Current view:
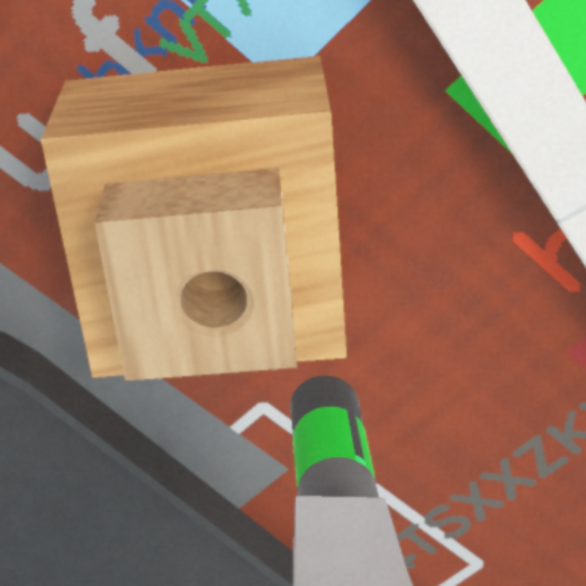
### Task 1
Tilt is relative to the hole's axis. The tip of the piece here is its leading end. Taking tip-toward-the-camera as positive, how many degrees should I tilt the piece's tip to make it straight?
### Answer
9 degrees
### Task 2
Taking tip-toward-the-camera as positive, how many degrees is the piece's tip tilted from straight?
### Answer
-9 degrees
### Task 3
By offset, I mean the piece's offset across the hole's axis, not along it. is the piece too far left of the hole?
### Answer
no
